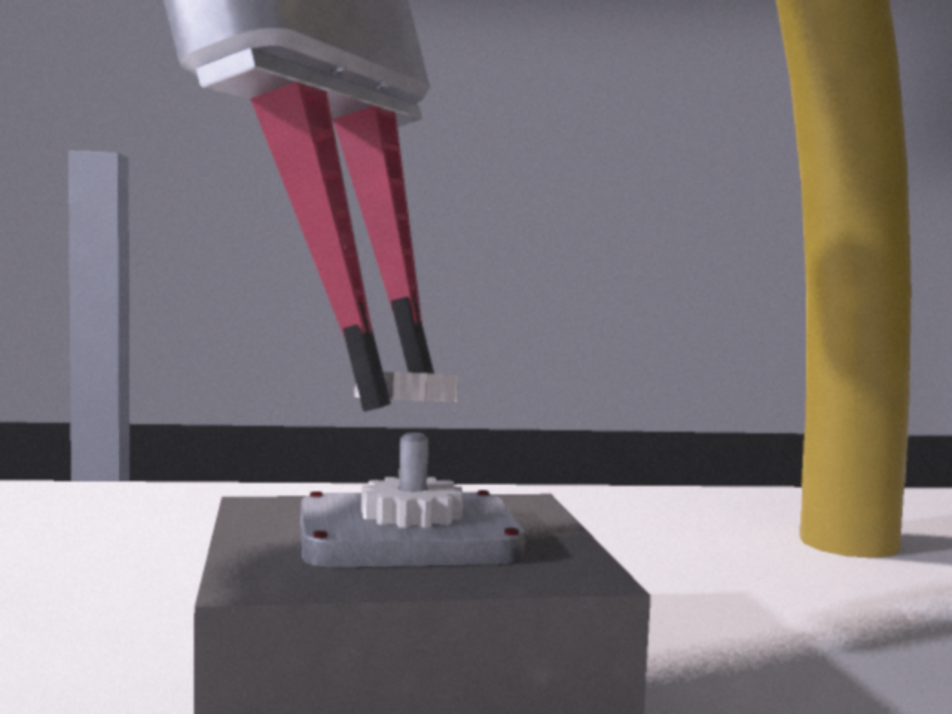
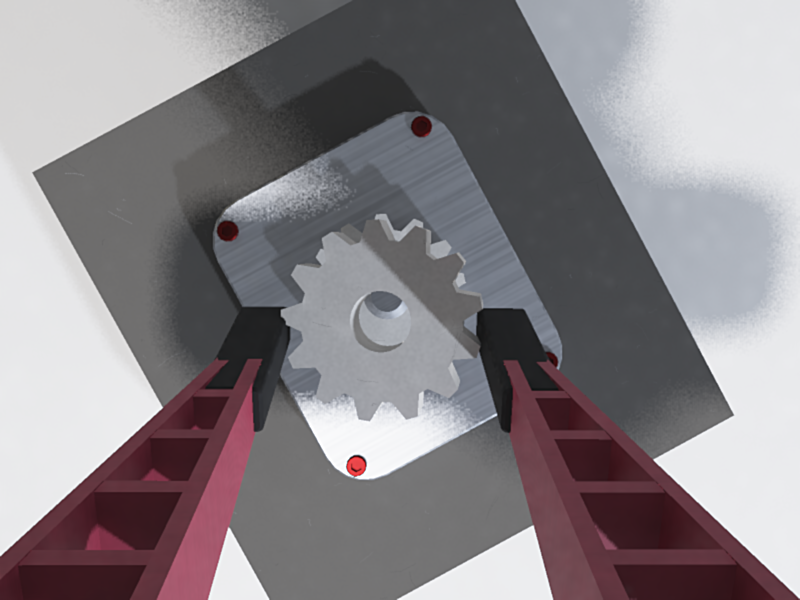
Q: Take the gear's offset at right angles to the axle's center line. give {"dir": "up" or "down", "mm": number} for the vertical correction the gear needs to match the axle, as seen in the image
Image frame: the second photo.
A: {"dir": "up", "mm": 3}
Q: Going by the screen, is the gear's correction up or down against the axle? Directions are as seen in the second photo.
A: The correction is up on the screen.
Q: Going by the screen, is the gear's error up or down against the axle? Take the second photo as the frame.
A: The error is down on the screen.
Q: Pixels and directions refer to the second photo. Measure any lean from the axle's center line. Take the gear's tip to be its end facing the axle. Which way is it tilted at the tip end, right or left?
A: right
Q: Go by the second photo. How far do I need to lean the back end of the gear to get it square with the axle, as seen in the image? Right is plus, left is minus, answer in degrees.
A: 8°
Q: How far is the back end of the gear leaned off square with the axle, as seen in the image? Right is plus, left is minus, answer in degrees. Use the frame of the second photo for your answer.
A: -8°
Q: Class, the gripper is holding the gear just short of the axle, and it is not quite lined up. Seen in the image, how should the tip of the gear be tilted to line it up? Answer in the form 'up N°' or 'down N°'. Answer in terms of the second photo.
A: down 2°
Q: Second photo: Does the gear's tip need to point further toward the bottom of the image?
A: Yes
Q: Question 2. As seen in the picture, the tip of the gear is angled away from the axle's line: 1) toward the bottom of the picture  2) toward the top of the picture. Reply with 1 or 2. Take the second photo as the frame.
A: 2
